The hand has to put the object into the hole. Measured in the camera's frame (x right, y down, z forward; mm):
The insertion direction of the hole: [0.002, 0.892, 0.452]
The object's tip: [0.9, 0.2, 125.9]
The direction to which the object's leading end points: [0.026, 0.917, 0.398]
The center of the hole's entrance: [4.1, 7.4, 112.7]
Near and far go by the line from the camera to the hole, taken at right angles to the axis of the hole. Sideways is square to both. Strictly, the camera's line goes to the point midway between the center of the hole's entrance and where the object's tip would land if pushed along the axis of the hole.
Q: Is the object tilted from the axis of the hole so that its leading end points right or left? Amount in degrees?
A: right, 1°
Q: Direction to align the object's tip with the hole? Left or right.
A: right
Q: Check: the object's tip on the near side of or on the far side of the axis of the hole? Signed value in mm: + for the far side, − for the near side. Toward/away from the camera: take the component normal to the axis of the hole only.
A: 14.9
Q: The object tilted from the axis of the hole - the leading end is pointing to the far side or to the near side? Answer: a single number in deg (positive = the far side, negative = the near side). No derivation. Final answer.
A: -3
